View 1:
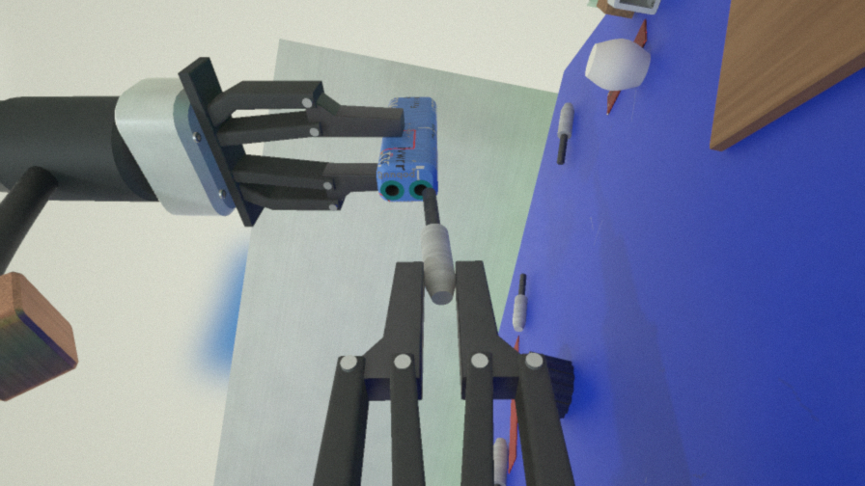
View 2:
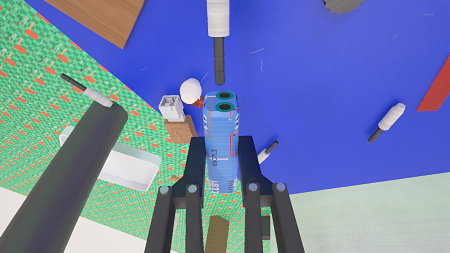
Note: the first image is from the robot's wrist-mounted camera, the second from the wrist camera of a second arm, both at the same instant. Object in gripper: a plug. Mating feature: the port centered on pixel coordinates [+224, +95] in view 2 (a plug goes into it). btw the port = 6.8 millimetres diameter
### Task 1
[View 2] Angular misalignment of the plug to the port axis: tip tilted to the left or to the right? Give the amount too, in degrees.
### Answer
0°
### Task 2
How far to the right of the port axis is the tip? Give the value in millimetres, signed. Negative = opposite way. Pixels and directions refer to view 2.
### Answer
-3.0
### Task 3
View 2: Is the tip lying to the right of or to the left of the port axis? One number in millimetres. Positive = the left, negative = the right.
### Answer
3.0
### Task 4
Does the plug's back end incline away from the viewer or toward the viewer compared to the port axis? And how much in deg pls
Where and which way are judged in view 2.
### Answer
Away, 5°
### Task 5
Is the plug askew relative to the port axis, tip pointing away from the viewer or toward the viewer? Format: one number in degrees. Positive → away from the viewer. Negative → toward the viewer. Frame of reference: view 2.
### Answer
-5
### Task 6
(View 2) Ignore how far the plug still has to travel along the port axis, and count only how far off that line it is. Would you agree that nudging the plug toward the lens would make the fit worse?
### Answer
No
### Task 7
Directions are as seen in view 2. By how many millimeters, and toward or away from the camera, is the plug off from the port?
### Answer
4.0 mm away from the camera.
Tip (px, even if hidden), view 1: [428, 192]
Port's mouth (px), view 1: [420, 190]
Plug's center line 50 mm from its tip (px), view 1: [438, 269]
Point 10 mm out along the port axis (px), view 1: [420, 202]
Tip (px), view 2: [220, 84]
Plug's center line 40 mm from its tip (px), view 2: [218, 15]
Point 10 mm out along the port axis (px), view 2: [224, 81]
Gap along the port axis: 6.1 mm
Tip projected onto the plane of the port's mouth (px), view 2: [220, 92]
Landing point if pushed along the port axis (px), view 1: [429, 184]
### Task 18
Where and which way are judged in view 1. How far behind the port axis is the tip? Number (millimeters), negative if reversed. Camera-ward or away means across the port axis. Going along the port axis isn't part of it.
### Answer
-3.2
